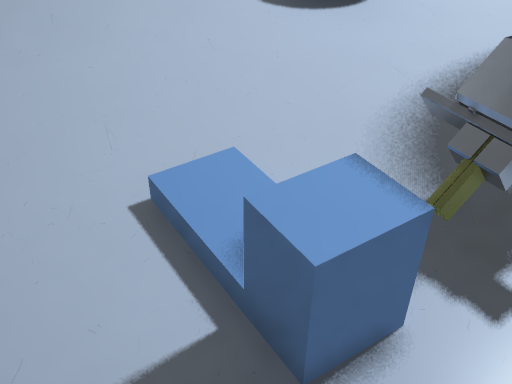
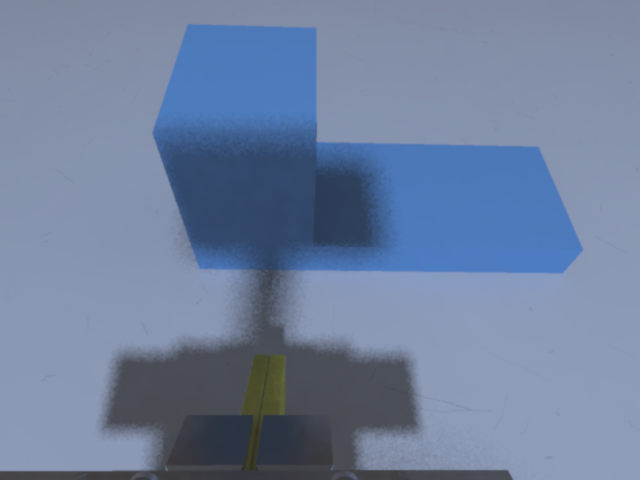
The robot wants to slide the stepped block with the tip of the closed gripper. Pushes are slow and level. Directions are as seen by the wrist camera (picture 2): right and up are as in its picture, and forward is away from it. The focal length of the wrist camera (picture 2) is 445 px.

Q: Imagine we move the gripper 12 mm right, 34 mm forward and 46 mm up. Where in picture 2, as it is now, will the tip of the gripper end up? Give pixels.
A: (313, 220)

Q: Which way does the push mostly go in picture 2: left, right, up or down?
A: up

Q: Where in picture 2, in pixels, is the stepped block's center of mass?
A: (322, 174)

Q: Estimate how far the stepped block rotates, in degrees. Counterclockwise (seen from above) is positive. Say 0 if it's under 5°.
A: 0
